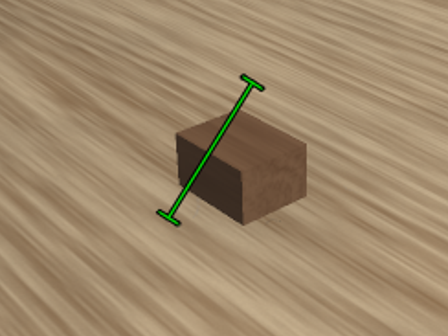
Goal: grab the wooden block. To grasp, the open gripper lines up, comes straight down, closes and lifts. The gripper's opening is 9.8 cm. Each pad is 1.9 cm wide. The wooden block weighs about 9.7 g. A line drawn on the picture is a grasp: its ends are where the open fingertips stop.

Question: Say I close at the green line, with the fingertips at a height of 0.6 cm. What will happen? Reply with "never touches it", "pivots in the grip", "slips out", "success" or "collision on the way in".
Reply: slips out
